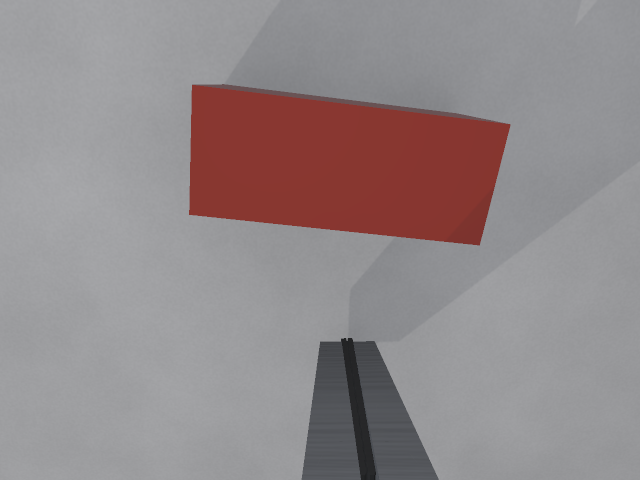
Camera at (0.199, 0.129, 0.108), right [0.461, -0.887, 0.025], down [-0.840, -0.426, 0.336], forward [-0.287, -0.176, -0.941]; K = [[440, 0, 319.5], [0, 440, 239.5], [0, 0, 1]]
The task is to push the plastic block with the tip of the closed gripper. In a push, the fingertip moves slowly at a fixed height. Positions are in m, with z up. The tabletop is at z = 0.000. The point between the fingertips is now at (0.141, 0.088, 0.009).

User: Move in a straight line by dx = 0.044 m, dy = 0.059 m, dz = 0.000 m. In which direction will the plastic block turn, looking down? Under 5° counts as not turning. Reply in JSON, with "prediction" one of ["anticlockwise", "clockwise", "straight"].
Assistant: {"prediction": "clockwise"}

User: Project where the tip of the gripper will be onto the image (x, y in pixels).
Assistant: (202, 103)

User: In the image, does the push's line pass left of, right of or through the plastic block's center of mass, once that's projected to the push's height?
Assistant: Left of it

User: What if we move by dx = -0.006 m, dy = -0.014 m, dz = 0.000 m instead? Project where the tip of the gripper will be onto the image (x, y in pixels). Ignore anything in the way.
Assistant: (378, 400)
